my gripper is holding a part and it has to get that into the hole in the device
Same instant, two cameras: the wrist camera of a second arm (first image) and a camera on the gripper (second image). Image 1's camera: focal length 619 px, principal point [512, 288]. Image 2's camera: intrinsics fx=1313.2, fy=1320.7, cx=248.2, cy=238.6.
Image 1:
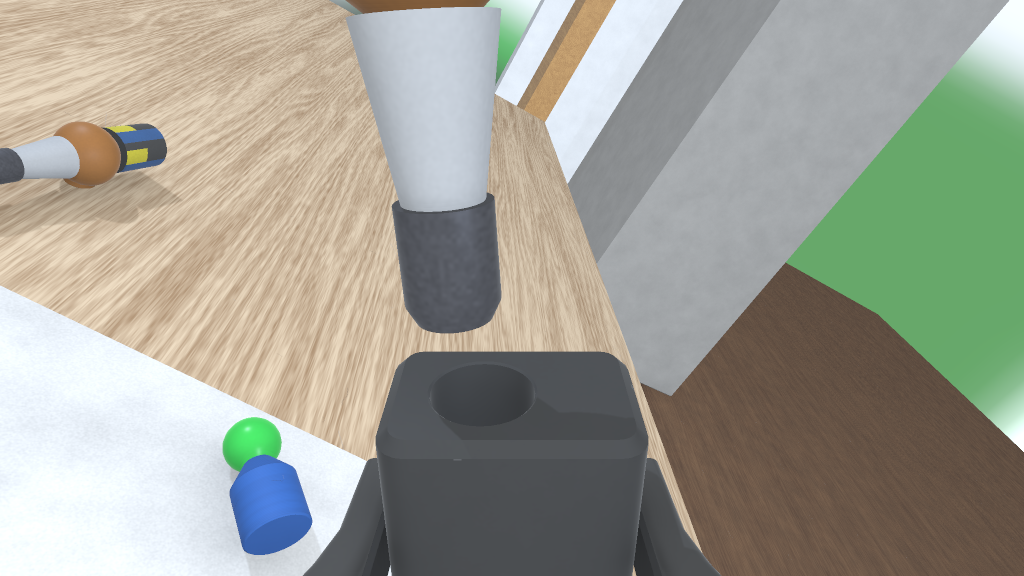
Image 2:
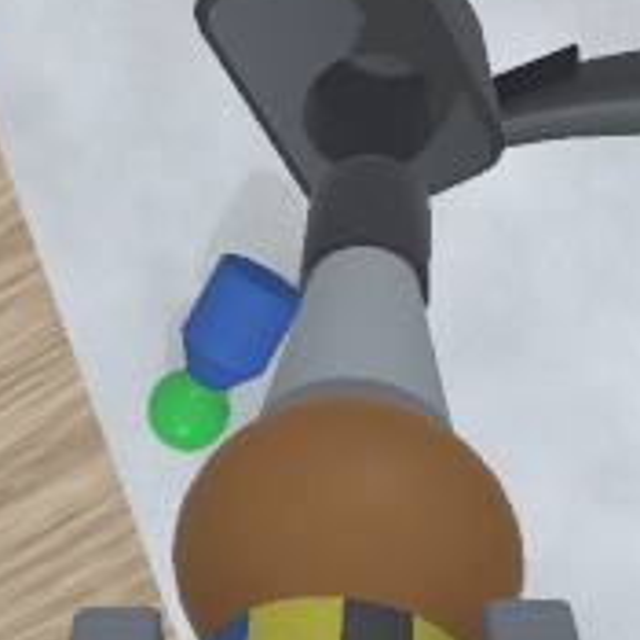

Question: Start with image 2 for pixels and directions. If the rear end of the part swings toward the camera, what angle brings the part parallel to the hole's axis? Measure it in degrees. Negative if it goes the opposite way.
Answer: 5

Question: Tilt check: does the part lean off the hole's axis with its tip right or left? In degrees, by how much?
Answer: 3° right

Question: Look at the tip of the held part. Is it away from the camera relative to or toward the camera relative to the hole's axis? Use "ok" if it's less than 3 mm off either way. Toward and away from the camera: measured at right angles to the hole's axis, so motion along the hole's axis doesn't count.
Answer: Away

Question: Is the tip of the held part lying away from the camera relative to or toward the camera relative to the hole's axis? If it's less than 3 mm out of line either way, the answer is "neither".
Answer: Away

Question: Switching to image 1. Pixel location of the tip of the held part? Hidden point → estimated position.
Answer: [455, 317]

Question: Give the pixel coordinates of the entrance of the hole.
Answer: [482, 391]

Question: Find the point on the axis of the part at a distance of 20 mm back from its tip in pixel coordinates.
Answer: [439, 161]

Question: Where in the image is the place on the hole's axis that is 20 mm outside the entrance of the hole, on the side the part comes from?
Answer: [479, 253]

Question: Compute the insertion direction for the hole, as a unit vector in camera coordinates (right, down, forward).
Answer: [0.00, 0.90, 0.44]

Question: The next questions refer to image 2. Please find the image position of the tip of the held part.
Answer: [370, 195]

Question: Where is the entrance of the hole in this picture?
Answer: [370, 115]

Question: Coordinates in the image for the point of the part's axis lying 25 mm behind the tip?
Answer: [359, 361]

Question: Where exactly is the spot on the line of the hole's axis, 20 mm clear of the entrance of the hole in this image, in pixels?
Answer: [373, 210]

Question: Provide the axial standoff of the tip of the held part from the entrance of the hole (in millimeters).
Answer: 10.2

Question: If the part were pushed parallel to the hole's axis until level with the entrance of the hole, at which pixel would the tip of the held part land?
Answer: [369, 148]

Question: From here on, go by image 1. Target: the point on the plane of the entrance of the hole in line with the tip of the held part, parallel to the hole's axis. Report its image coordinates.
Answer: [458, 382]
